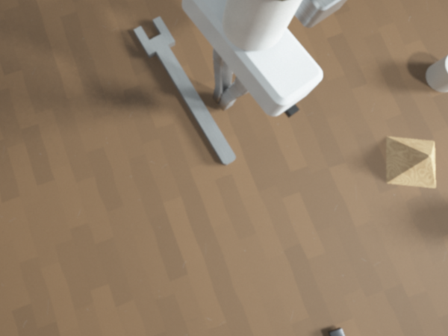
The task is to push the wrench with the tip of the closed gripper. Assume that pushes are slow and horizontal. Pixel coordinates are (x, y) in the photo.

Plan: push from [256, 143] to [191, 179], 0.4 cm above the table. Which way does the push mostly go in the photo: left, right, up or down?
left

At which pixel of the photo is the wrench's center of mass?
[183, 85]

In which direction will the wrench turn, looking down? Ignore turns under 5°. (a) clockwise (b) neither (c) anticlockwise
a
